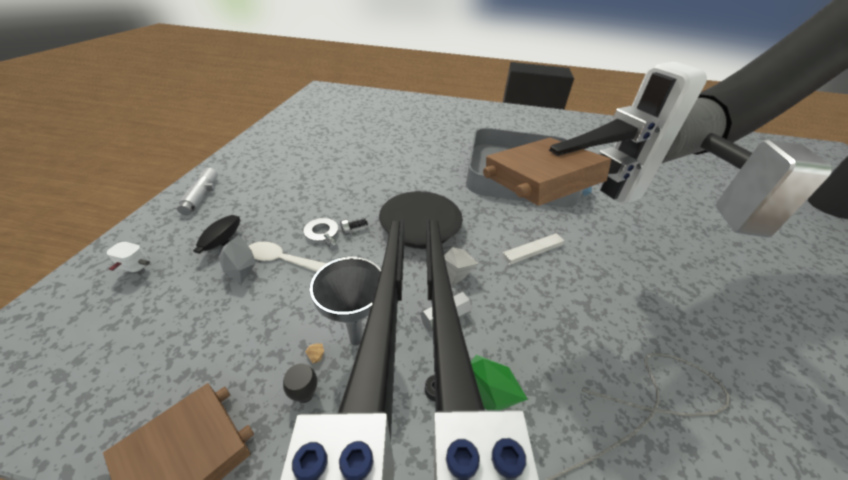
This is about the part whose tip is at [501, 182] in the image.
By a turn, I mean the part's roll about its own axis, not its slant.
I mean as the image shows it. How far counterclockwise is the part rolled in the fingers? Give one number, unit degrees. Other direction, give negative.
11

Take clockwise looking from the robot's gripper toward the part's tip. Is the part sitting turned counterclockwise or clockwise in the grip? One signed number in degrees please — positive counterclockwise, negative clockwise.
-11

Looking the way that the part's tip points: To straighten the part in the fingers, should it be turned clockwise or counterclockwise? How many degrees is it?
Counterclockwise, 11°
